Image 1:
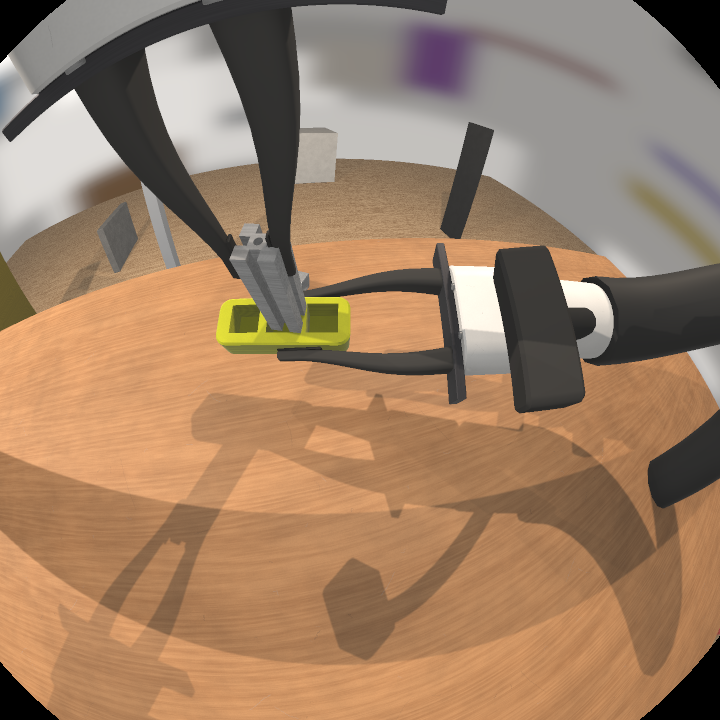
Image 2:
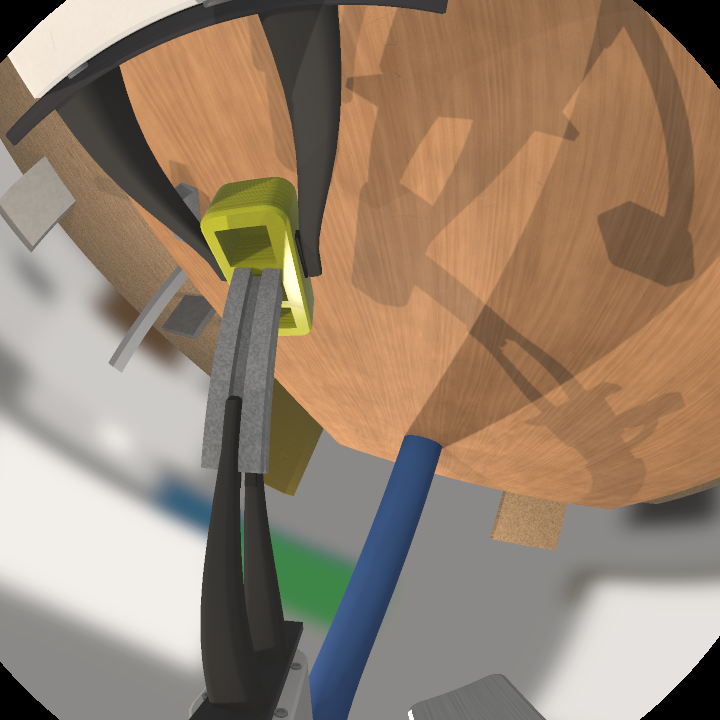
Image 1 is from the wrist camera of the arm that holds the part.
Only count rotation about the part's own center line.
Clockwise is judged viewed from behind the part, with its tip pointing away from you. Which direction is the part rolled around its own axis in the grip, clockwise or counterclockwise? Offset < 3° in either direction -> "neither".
Clockwise

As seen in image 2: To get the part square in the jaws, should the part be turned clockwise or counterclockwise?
Counterclockwise
